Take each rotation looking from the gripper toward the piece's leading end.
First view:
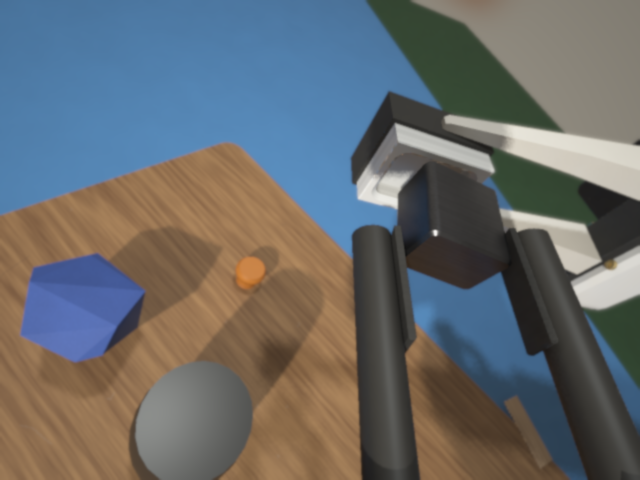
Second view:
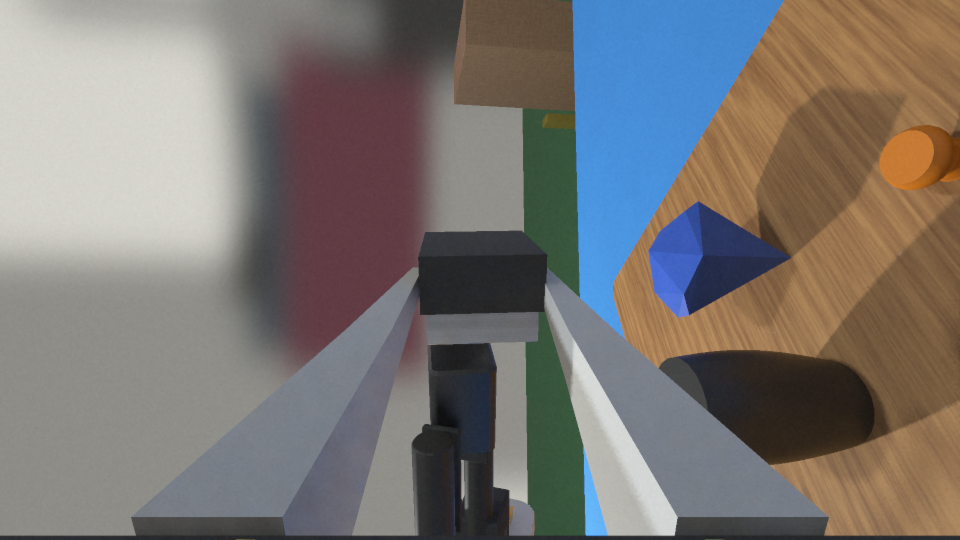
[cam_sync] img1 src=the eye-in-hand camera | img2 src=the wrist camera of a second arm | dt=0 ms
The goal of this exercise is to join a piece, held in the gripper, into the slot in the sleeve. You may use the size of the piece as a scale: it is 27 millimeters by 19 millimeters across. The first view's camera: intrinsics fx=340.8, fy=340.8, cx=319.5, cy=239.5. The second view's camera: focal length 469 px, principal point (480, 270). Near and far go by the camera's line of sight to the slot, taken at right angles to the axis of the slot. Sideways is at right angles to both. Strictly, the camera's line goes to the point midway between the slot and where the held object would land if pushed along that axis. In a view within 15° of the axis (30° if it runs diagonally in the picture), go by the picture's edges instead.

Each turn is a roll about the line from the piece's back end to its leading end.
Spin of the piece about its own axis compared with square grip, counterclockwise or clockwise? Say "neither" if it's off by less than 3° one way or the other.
Clockwise
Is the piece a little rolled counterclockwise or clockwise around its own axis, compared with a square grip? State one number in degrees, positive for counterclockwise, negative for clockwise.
-22
